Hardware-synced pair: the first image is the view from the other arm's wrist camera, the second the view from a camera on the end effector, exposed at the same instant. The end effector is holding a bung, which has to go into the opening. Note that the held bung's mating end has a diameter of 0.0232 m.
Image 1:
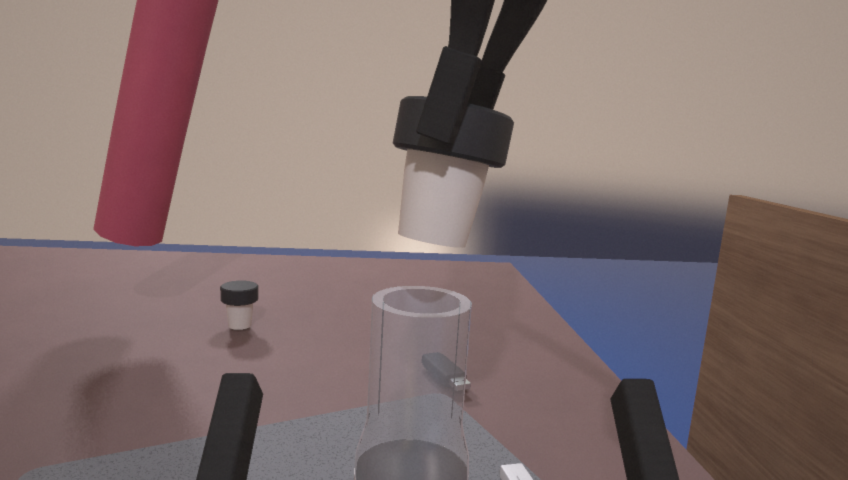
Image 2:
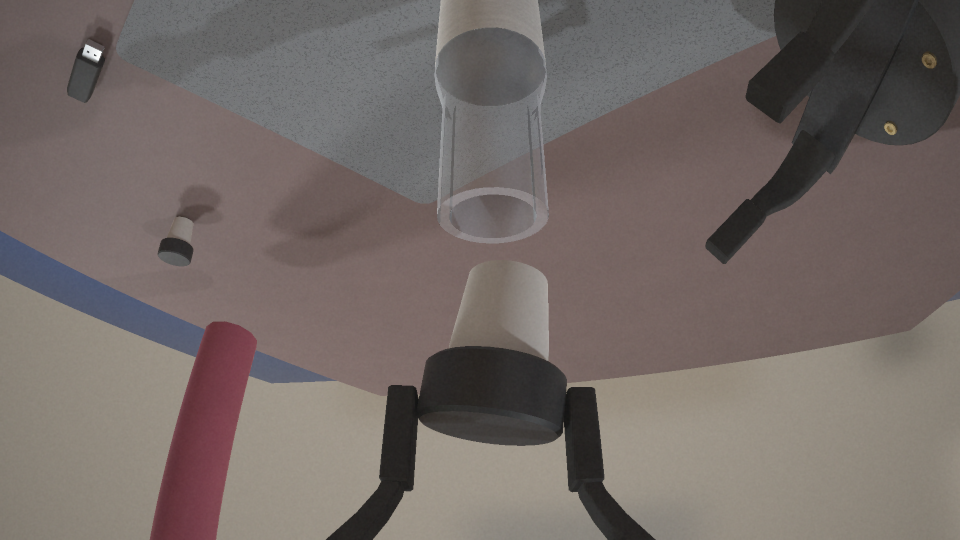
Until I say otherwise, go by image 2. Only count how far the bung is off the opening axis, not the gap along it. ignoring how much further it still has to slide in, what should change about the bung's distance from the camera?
make it farther

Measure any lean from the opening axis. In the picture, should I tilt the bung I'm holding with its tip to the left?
Yes

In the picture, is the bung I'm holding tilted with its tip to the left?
No

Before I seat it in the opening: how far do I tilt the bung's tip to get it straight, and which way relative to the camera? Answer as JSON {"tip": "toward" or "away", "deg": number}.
{"tip": "toward", "deg": 6}

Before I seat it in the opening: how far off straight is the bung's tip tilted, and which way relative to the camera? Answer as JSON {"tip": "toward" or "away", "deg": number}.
{"tip": "away", "deg": 6}

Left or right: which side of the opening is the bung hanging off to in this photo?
right

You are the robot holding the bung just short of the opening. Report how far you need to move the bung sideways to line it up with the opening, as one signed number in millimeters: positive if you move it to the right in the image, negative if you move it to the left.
-3.6 mm

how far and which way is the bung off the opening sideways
3.6 mm right
